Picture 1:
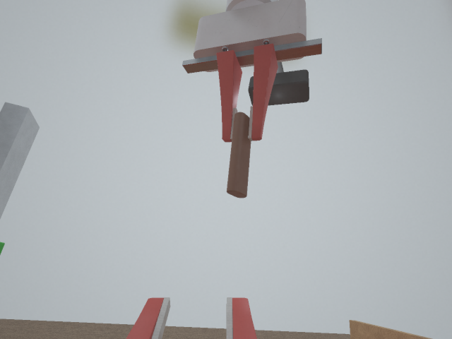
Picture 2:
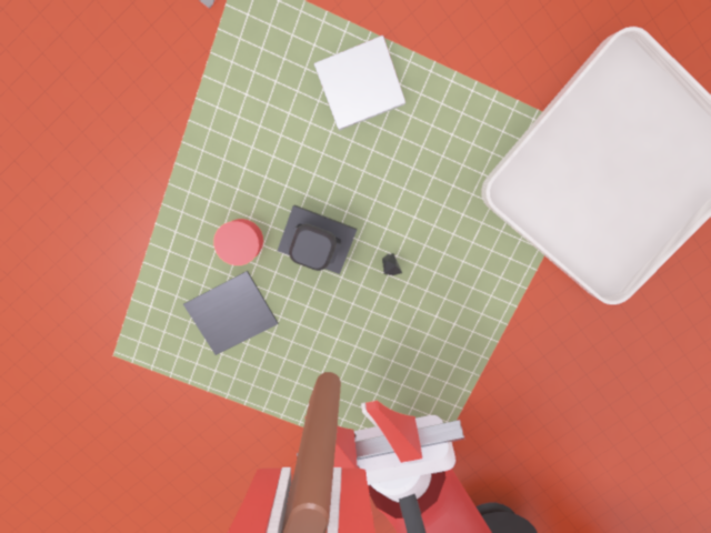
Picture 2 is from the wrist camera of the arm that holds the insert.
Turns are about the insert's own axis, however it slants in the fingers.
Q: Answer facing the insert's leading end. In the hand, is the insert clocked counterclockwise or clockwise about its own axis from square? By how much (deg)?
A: Counterclockwise, 19.8 degrees
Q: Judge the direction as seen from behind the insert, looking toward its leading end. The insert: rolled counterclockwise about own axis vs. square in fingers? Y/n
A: No
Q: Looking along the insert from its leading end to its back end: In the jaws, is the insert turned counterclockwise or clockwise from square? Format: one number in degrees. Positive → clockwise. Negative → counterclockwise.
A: -19.8
